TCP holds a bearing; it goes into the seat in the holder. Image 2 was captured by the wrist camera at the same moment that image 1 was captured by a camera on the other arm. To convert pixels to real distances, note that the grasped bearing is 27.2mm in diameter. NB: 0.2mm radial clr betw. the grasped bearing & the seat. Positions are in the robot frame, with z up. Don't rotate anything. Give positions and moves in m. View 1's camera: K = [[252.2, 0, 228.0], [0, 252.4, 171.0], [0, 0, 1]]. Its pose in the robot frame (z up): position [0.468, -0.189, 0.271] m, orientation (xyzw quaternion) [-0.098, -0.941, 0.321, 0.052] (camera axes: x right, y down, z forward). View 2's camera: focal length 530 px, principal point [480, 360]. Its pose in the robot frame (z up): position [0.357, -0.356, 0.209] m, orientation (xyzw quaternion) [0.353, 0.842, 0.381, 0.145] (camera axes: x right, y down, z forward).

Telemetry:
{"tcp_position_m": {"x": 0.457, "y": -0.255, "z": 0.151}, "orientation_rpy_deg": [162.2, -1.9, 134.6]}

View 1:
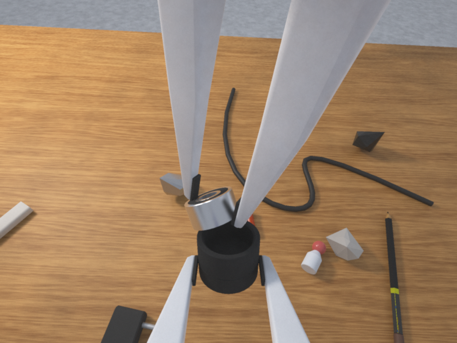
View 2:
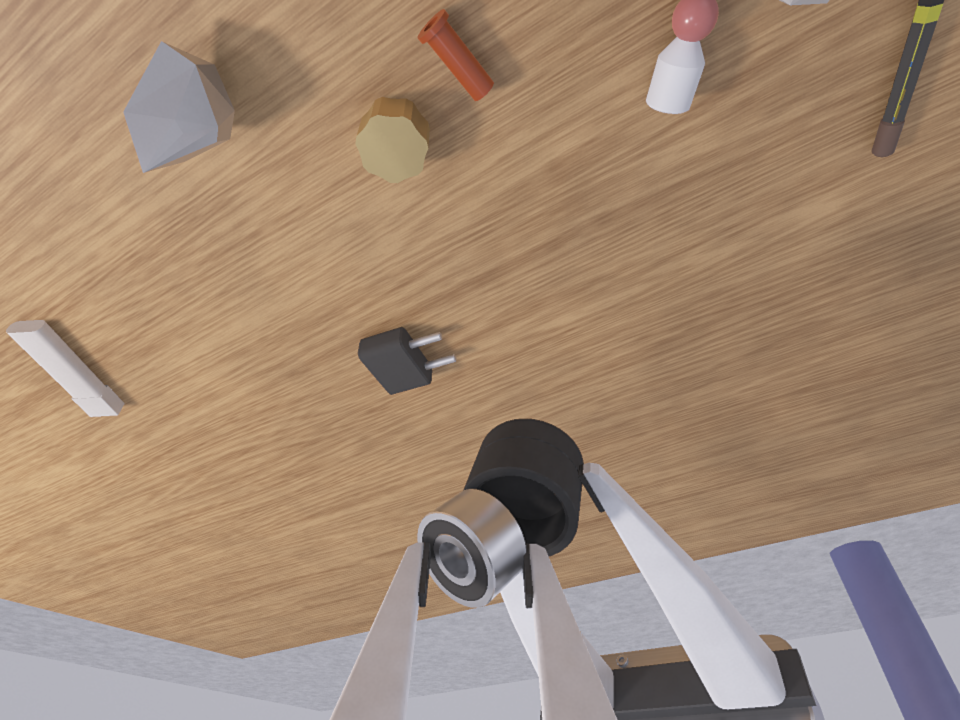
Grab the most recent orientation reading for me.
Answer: [162.2, -1.9, 134.6]
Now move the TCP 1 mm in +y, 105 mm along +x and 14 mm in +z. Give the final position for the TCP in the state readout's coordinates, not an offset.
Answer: {"x": 0.562, "y": -0.254, "z": 0.165}
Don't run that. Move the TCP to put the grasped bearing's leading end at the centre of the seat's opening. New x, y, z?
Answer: {"x": 0.452, "y": -0.247, "z": 0.145}
